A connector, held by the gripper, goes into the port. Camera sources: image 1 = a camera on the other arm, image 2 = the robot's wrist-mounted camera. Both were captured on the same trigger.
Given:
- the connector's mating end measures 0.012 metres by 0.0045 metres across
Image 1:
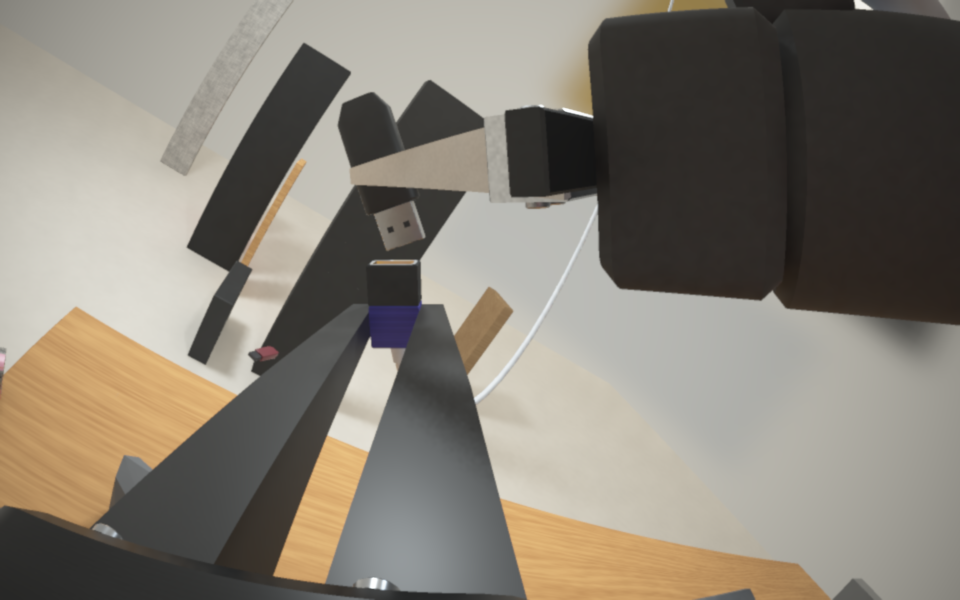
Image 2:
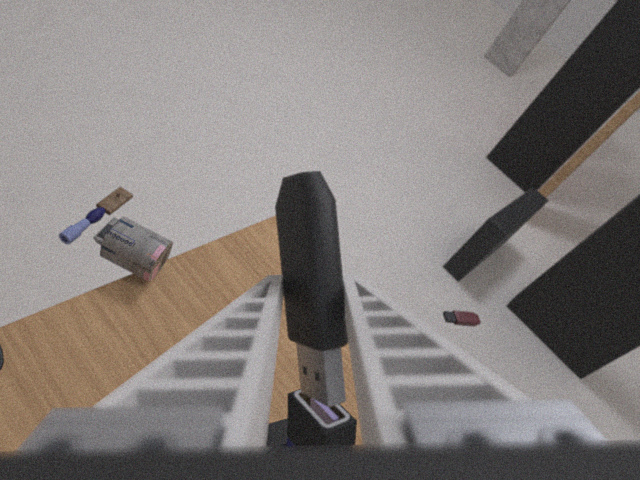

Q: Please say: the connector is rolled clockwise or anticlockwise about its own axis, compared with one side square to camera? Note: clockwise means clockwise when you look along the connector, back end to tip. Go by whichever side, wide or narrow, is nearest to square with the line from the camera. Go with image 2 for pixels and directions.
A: Anticlockwise
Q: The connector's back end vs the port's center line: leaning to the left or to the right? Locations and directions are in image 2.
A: Left
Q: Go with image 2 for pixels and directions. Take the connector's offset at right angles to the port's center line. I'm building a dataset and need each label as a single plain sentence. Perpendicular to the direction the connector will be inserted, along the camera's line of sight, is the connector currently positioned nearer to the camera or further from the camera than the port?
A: It is positioned nearer to the camera.
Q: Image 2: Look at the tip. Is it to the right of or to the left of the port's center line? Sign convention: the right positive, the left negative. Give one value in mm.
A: 0.3
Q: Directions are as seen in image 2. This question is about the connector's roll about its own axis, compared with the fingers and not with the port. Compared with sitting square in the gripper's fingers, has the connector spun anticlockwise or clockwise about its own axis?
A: Anticlockwise
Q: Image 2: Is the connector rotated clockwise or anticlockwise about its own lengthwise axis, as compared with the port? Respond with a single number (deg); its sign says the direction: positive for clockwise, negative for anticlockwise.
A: 2
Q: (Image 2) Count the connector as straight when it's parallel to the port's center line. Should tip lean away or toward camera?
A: away
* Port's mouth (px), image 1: (393, 262)
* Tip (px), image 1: (406, 243)
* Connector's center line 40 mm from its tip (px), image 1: (365, 121)
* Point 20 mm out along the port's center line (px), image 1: (391, 198)
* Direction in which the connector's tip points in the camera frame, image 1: [0.31, 0.93, 0.21]
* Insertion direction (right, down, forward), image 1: [0.00, 0.96, 0.27]
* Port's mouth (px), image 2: (321, 405)
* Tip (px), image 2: (322, 397)
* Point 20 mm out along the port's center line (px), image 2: (324, 327)
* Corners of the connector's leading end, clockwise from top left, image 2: (300, 392), (317, 387), (346, 402), (328, 408)
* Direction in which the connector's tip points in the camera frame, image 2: [0.09, 0.99, 0.04]
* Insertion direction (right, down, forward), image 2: [-0.03, 0.95, 0.32]
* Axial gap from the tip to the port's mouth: 6.2 mm
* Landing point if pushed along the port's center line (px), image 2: (321, 421)
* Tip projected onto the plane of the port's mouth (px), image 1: (406, 264)
